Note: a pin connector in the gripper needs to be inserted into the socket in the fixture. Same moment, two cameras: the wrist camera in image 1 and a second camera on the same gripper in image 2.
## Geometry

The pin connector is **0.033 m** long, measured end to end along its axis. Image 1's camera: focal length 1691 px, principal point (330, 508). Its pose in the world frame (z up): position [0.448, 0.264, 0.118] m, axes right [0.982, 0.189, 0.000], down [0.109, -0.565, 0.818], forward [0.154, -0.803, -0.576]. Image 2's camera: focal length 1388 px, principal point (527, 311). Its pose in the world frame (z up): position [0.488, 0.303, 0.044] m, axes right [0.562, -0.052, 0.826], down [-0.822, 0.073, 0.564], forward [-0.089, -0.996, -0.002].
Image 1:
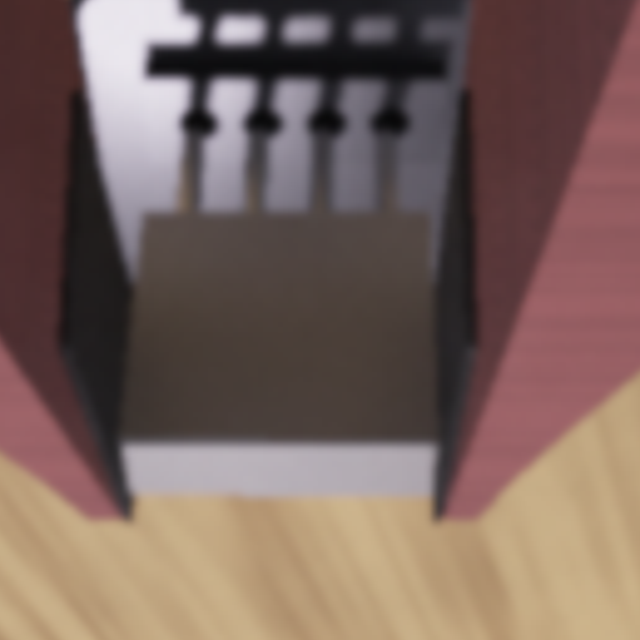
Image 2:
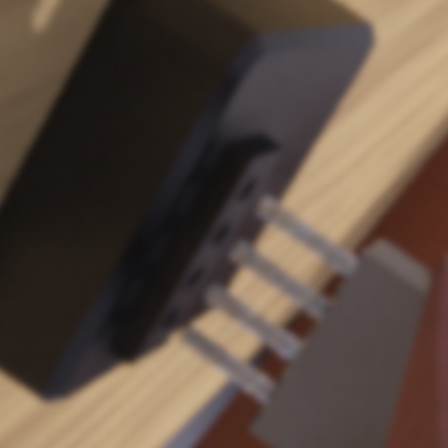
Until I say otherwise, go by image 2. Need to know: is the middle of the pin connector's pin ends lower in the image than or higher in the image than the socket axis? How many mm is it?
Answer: 0 mm
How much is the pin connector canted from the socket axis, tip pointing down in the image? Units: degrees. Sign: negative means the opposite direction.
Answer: -1
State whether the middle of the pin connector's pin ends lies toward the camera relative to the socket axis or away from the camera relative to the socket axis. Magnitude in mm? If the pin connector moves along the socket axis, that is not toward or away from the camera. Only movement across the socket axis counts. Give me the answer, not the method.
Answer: 0 mm
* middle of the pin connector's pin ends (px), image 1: (290, 141)
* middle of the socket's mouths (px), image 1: (294, 123)
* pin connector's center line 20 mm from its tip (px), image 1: (284, 330)
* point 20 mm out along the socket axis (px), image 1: (291, 312)
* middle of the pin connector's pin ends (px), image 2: (222, 270)
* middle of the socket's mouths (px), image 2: (208, 256)
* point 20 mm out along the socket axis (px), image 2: (382, 376)
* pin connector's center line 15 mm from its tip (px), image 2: (352, 360)
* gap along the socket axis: 2 mm
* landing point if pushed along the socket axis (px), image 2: (207, 259)
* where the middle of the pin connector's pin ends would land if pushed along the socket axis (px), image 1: (290, 125)
